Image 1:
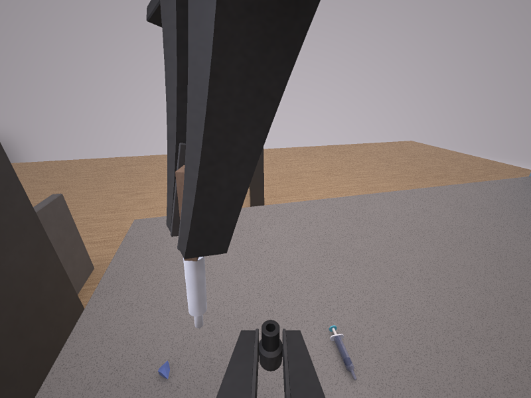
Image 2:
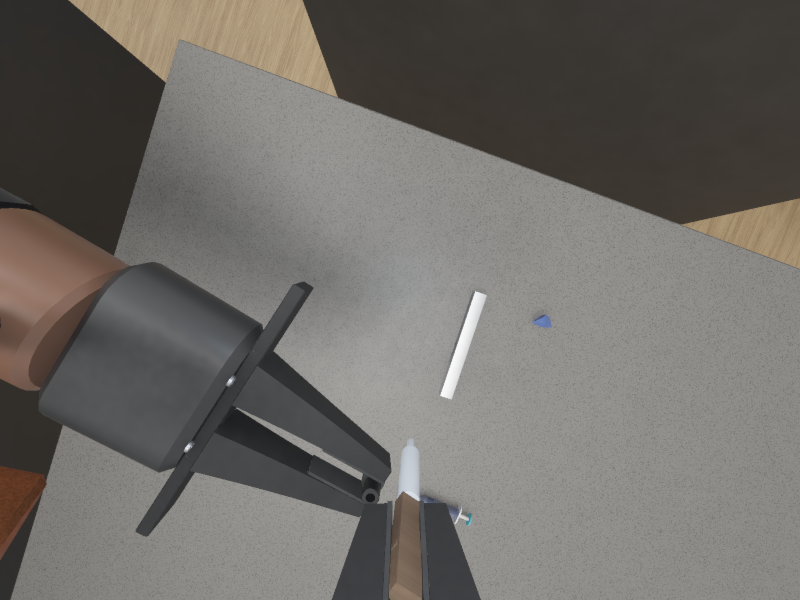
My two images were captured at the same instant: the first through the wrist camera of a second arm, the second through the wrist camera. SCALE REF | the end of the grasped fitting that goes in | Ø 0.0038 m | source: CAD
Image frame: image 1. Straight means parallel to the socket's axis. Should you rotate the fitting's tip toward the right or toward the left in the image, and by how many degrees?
Toward the right, 5°

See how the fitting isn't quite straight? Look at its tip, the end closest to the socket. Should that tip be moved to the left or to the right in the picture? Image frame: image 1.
Right

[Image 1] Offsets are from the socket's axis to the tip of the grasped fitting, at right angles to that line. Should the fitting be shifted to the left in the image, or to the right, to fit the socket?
It should be shifted to the right.

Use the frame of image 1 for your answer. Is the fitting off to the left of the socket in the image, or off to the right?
It's off to the left.

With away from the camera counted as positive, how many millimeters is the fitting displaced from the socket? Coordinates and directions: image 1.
8.1 mm

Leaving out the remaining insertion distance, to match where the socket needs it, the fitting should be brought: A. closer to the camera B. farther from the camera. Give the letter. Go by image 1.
A

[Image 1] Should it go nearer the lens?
Yes
